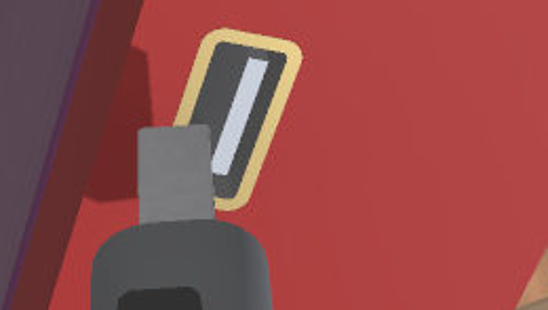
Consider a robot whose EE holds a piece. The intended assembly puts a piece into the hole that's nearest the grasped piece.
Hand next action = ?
Swing the piece's tail end 3 deg right, pivoting on its tip. Twist it 20 deg clockwise, as seen from its tail end. Shift the piece 4 mm right and 2 mm towards the camera. Then slide it straight in.
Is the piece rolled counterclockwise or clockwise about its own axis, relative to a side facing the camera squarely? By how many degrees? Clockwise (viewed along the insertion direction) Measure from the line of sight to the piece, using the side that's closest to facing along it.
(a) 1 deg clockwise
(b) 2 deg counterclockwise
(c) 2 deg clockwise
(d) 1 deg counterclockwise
b
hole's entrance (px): [226, 122]
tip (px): [179, 198]
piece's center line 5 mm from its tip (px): [181, 247]
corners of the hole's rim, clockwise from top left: [217, 39], [289, 53], [234, 200], [165, 188]
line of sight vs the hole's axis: 37 deg
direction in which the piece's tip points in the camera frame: [-0.04, -0.59, 0.80]
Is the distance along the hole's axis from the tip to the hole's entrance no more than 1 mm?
no
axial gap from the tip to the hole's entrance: 5 mm
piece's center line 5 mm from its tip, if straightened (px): [186, 248]
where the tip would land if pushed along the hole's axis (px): [173, 155]
